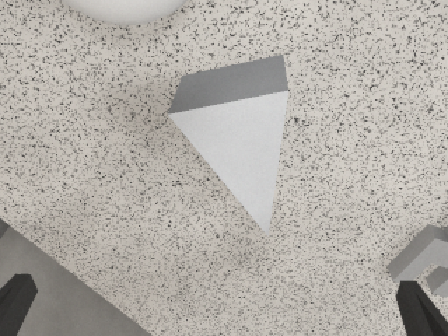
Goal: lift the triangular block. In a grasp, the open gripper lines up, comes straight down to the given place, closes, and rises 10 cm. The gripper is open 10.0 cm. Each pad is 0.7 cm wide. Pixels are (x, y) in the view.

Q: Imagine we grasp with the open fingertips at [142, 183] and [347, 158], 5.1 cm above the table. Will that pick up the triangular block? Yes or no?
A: No
